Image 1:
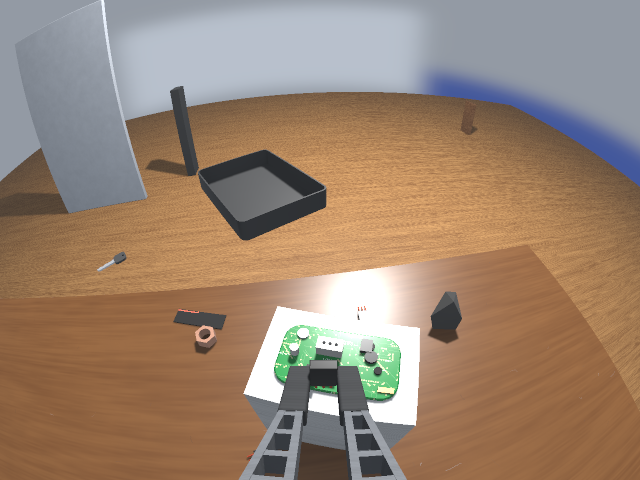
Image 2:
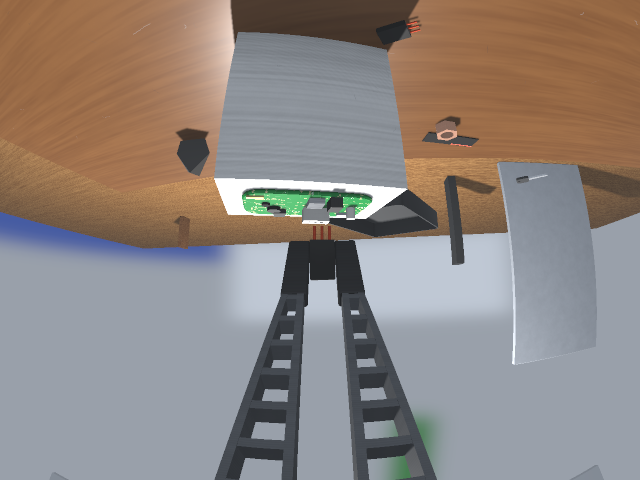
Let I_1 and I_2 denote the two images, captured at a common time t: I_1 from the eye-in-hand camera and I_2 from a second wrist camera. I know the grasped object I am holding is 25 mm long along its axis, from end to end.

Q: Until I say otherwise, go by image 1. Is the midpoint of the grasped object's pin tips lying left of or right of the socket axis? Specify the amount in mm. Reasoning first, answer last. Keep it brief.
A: Tip at (323, 387), socket at (330, 343)
Gap along the axis ≈ 9.1 mm
Pushed straight in, it lands at (323, 393)
Its miss has a component of 5.3 px left
Scale that way ≈ 1.89 px/mm
Offset = 5.3 / 1.89 = 2.8 mm
=> Left, 2.8 mm

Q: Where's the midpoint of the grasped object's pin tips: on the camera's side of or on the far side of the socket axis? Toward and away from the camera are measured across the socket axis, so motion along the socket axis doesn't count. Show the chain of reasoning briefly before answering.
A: Image 1: tip at (323, 387), socket at (330, 343)
Image 2: tip at (321, 226), socket at (315, 222)
Let g be the gap along the axis, d the offset away from image 1's camera, and s the offset to the right in image 1
s ≈ -2.8 mm
In image 1 it looks -21.6 mm out along the axis: 0.51 g + 0.86 d + 0.01 s = -21.6
In image 2 it looks 1.9 mm out along the axis: 0.97 g + 0.23 d = 1.9
Solving: g = 9.2 mm, d = -30.5 mm
=> Camera's side

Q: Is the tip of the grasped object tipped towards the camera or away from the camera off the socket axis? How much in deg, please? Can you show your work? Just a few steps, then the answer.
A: If it were straight, the grasped object would be seen about 22° from end-on
It's seen about 22° from end-on
Its rear end leans 22 - 22 = 0°
=> 0°

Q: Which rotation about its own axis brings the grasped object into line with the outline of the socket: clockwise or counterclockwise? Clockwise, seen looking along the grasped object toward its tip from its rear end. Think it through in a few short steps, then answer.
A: Across its tip, its midline runs from (314, 387) to (332, 387)
Matched to the socket, that would run from (315, 385) to (332, 388)
So it's rolled about 12° counterclockwise
=> Clockwise
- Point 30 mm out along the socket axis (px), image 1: (331, 312)
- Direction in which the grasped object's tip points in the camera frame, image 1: [0.01, 0.77, 0.64]
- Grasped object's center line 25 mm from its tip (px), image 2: (322, 279)
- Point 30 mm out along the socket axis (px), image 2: (316, 274)
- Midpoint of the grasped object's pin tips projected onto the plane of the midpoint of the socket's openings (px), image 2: (321, 207)
